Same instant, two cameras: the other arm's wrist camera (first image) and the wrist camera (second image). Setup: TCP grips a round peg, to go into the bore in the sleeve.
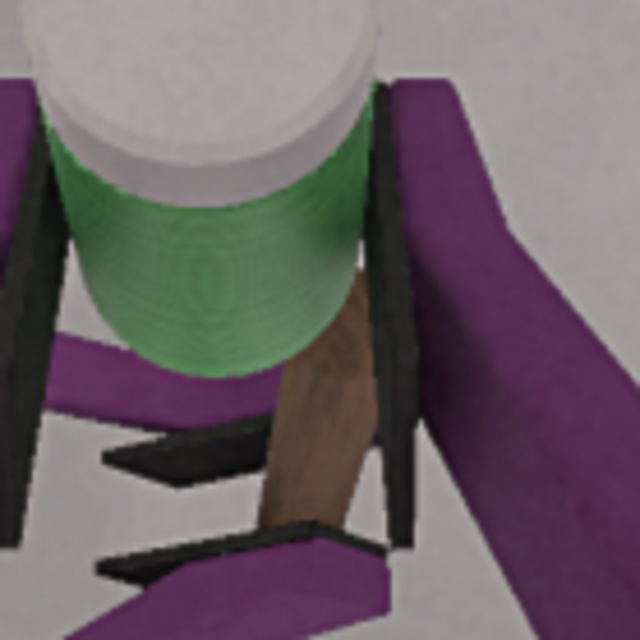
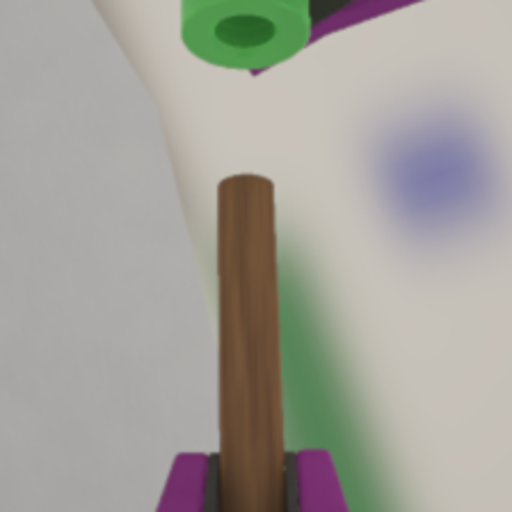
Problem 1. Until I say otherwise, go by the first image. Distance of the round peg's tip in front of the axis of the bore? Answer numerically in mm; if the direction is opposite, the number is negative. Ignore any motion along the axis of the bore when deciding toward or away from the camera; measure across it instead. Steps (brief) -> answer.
The first image: tip at [348, 322], bore at [219, 228]
The second image: tip at [245, 187], bore at [245, 36]
Let g be the gap along the axis, d the offset away from the first image's camera, and s the offset to the right in the first image
s ≈ 11.3 mm
In the first image it looks 9.2 mm out along the axis: 0.35 g - 0.93 d + 0.09 s = 9.2
In the second image it looks 27.1 mm out along the axis: 0.84 g + 0.01 d + 0.55 s = 27.1
Solving: g = 24.9 mm, d = 0.6 mm
Final answer: -0.6

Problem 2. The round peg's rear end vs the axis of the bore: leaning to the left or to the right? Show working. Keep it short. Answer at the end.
Tip at [348, 322]
50 mm back along its center line: [311, 473]
If it were straight, that would be at [337, 469]
The difference has a component of 25.9 px to the left
At about 8.81 px/mm, that's 25.9 / 8.81 = 2.9 mm
Its rear end leans asin(2.9 / 50) = 3° that way, so its tip points to the right
Final answer: Left

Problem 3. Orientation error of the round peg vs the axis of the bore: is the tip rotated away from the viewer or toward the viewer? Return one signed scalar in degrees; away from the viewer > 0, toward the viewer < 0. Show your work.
Tip at [348, 322]
50 mm back along its center line: [311, 473]
If it were straight, that would be at [337, 469]
The difference has a component of 3.5 px toward the viewer
At about 9.53 px/mm, that's 3.5 / 9.53 = 0.4 mm
Its rear end leans asin(0.4 / 50) = 0° that way
Final answer: 0
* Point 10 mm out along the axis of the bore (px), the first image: [222, 271]
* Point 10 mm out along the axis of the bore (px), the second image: [246, 84]
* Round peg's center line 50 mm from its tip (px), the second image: [252, 467]
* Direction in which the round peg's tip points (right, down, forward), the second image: [-0.03, -0.89, 0.45]
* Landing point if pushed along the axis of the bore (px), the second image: [243, 69]
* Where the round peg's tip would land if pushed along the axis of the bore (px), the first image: [355, 222]
